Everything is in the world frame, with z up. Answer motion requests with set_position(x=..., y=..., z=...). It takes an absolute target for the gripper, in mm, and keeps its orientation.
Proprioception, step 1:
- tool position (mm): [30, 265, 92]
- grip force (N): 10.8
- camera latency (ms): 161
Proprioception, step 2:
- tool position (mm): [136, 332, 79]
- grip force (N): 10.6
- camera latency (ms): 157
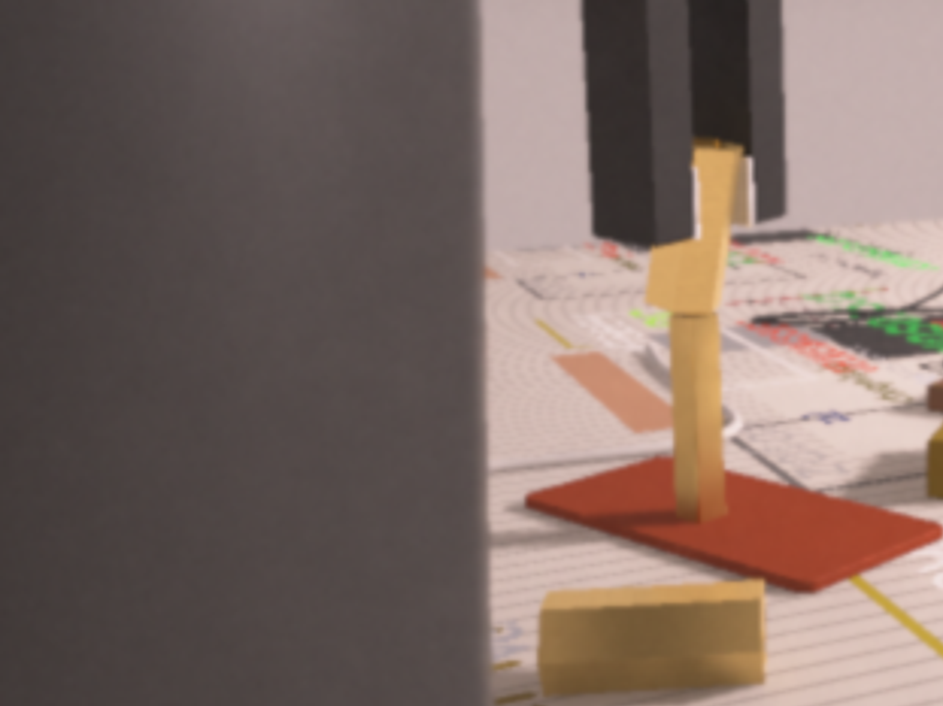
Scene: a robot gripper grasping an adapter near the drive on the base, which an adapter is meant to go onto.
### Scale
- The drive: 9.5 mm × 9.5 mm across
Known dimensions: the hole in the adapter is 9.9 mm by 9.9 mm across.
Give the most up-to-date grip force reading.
10.6 N
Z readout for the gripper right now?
79 mm
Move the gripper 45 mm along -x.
set_position(x=91, y=332, z=79)
